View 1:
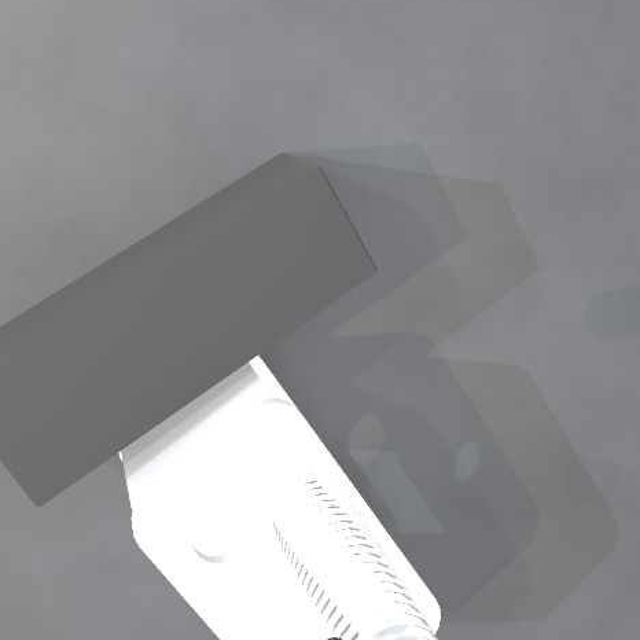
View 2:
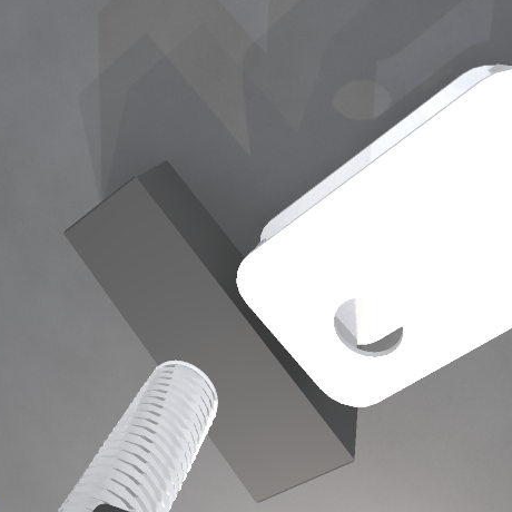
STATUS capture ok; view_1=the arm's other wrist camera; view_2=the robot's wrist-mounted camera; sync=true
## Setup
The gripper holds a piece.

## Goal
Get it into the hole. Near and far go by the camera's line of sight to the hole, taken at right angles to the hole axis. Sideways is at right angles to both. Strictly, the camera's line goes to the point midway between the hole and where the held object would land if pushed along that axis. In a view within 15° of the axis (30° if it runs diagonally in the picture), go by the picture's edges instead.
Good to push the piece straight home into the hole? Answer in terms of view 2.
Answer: Not yet. Swing the piece's tail end 5 deg closer to the camera, pivoting on its leading end. Shift the piece 34.6 mm right and 9.4 mm closer to the camera. Then guide it straight in.
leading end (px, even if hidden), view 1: (311, 511)
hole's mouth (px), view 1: (224, 532)
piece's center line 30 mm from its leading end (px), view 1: (357, 605)
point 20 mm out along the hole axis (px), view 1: (241, 579)
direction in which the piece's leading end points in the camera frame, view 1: [-0.30, -0.04, 0.95]
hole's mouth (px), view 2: (367, 327)
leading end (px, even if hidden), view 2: (184, 391)
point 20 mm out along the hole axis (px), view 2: (366, 357)
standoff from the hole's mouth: 54.8 mm
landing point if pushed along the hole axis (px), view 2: (233, 306)
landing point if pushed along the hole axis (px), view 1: (245, 398)
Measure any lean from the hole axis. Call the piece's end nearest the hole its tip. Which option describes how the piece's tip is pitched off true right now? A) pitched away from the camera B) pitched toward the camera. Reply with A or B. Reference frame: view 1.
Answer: A
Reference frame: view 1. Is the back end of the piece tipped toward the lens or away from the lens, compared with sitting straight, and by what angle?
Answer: Toward the lens, 5°
